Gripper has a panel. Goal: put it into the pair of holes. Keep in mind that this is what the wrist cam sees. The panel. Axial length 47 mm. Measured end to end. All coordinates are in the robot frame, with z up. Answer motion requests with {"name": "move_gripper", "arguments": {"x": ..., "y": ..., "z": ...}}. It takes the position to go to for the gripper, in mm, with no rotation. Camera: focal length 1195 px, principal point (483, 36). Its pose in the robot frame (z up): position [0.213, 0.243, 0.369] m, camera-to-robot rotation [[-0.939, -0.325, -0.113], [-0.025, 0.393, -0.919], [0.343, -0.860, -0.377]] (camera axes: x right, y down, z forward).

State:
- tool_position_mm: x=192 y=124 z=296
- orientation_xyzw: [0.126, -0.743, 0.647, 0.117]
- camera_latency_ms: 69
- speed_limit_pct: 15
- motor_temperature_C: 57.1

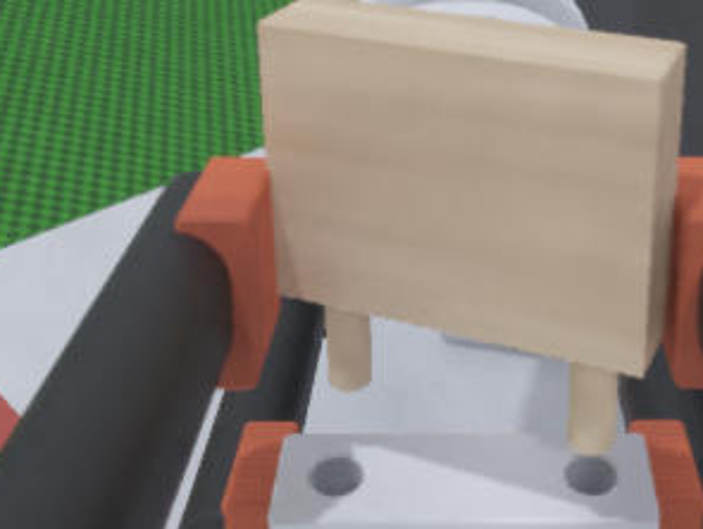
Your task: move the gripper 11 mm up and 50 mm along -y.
{"name": "move_gripper", "arguments": {"x": 192, "y": 74, "z": 307}}

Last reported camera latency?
69 ms

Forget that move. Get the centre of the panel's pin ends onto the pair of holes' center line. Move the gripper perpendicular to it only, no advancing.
{"name": "move_gripper", "arguments": {"x": 192, "y": 124, "z": 296}}
